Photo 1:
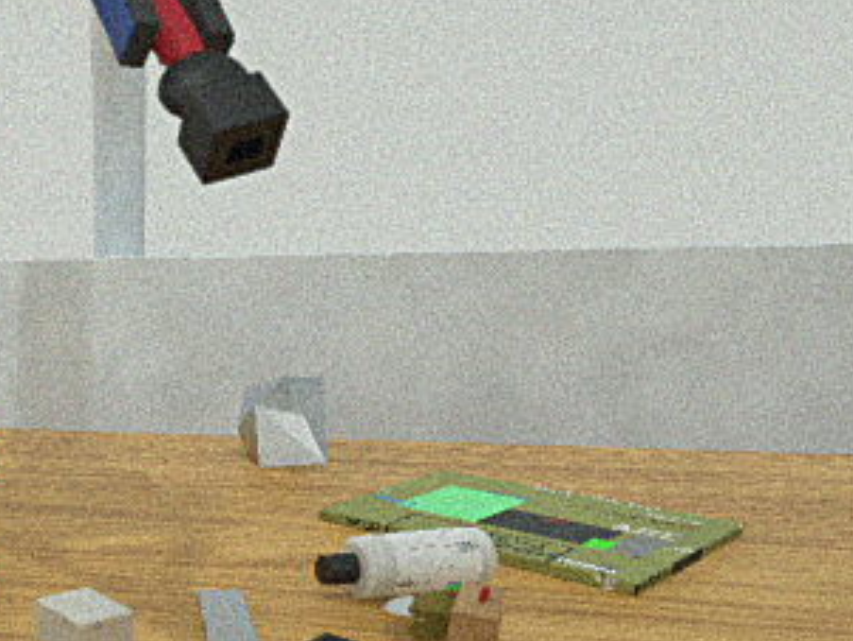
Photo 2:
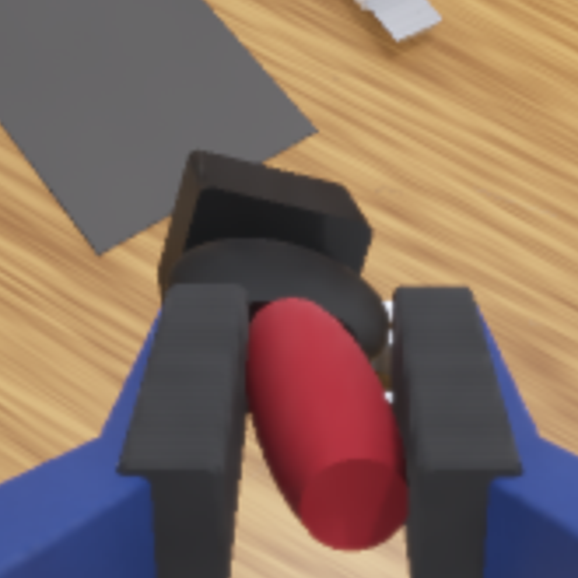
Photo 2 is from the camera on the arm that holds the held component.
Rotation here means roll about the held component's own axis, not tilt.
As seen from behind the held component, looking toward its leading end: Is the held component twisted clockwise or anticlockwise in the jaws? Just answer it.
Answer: clockwise
